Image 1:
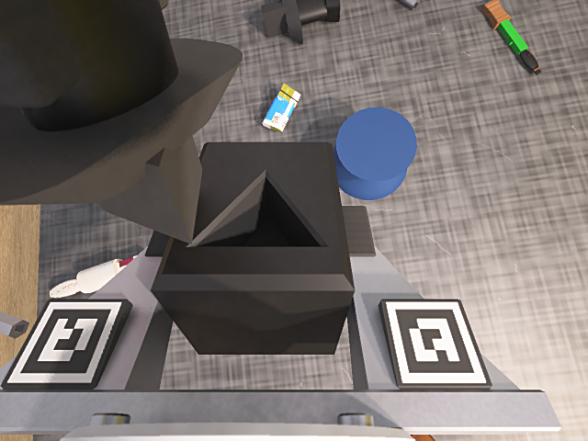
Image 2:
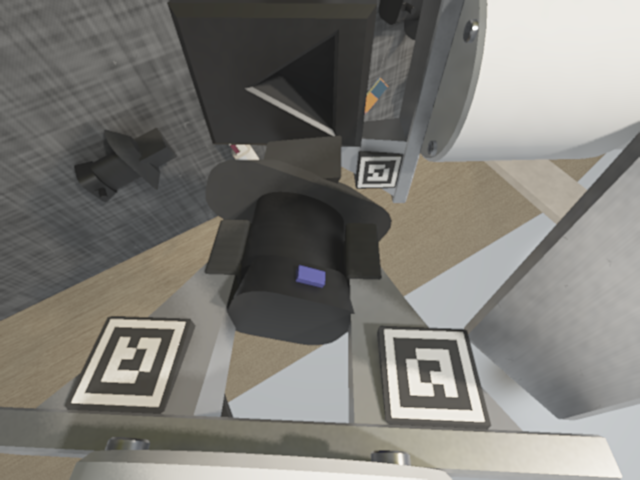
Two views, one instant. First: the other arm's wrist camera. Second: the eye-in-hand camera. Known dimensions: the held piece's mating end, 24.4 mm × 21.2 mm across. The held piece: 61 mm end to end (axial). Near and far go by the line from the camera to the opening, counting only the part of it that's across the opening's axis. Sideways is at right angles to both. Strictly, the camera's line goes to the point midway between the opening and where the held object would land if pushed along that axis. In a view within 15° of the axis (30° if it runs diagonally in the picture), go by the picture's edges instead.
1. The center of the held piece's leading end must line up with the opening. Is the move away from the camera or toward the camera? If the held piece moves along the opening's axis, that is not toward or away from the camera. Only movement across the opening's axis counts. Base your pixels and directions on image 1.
Toward
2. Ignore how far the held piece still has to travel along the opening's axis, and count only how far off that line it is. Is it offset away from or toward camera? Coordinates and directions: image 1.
Away
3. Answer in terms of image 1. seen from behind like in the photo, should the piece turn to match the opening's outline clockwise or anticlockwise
anticlockwise
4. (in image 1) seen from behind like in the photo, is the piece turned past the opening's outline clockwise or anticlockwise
clockwise
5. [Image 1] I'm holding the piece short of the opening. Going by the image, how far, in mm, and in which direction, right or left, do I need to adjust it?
20 mm, right
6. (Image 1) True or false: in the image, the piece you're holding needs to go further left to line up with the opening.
False
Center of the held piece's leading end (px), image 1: x=168, y=207
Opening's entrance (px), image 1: x=260, y=216
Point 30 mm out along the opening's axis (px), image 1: x=245, y=93
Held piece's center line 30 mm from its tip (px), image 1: x=106, y=74
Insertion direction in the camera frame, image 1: [0.00, 0.67, 0.74]
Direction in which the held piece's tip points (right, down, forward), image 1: [0.00, 0.67, 0.74]
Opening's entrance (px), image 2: x=306, y=89
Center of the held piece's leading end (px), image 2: x=307, y=155
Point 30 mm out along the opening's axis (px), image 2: x=297, y=152
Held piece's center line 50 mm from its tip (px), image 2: x=294, y=281
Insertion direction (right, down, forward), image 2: [0.04, -0.79, 0.61]
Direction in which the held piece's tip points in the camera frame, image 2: [0.04, -0.79, 0.61]
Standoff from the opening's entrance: 3 mm
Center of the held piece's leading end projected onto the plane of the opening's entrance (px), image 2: x=308, y=150
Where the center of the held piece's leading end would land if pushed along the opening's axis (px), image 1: x=172, y=216
